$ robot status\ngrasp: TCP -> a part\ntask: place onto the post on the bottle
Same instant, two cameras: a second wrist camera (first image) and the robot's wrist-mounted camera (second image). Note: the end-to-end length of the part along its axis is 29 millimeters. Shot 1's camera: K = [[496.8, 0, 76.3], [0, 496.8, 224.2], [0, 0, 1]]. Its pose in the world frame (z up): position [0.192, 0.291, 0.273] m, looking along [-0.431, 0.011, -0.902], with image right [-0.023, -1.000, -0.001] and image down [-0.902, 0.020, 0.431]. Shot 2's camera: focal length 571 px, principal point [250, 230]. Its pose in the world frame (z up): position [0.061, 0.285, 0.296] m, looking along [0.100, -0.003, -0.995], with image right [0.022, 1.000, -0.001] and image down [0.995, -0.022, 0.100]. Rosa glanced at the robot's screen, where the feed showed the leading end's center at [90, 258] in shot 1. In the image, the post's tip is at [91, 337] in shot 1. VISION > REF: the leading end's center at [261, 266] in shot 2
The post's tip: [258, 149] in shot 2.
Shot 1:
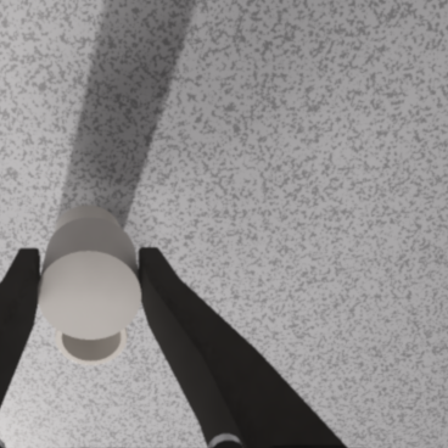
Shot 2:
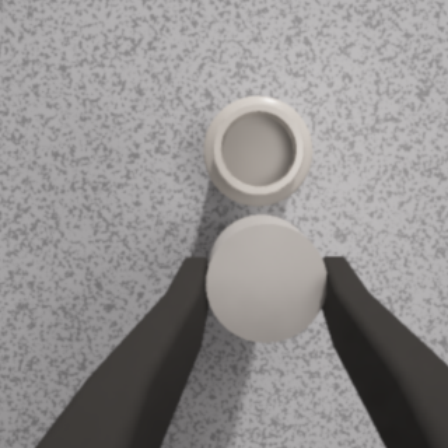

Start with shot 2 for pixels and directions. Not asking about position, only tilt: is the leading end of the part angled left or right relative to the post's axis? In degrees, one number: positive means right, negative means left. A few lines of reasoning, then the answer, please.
Leading end at [261, 266]
20 mm back along its center line: [265, 278]
If it were straight, that would be at [262, 277]
The difference has a component of 2.8 px right
At about 3.2 px/mm, that's 2.8 / 3.2 = 0.9 mm
Its tail end leans asin(0.9 / 20) = 3° that way, so its leading end points left
Answer: -3
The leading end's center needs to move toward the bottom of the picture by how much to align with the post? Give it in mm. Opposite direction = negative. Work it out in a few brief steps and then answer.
Leading end at [261, 266], post at [258, 149]
Gap along the axis ≈ 1.0 mm
Pushed straight on, it lands at [261, 266]
Its miss has a component of 116.6 px toward the bottom of the picture
Scale that way ≈ 2.89 px/mm
Offset = 116.6 / 2.89 = 40.3 mm
Answer: -40.3
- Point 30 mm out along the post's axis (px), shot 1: [93, 387]
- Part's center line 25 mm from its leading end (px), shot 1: [89, 291]
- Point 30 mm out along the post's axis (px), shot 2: [260, 145]
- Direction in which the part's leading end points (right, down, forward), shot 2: [-0.04, -0.12, 0.99]
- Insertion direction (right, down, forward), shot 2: [0.00, -0.10, 1.00]
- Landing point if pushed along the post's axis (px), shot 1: [90, 257]
